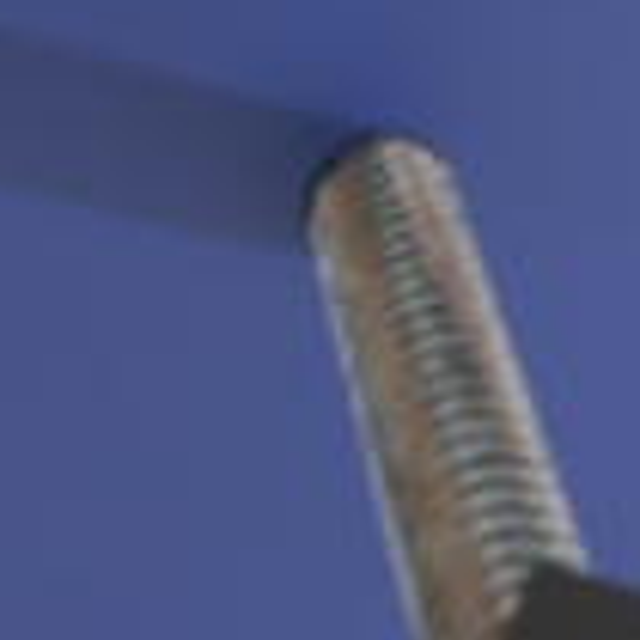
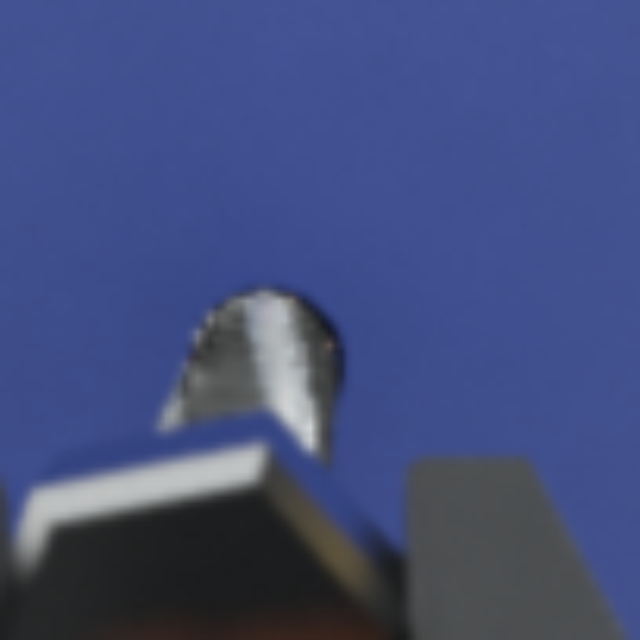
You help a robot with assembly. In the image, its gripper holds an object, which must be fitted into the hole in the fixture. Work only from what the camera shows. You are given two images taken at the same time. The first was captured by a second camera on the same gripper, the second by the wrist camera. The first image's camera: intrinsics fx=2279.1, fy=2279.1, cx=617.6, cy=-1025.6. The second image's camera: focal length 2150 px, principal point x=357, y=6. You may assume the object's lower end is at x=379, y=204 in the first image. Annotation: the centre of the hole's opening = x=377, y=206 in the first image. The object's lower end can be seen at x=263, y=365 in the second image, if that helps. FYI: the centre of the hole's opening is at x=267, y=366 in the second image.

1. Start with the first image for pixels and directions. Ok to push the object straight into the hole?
Yes. It's lined up and straight, so slide it straight in.
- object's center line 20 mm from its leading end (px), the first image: x=428, y=365
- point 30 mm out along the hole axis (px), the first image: x=452, y=463
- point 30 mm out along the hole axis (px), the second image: x=250, y=450
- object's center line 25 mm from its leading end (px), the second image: x=248, y=431
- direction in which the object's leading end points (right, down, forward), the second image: [0.00, -0.01, 1.00]
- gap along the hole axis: 0.2 mm
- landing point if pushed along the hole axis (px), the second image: x=264, y=365
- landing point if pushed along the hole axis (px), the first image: x=379, y=202
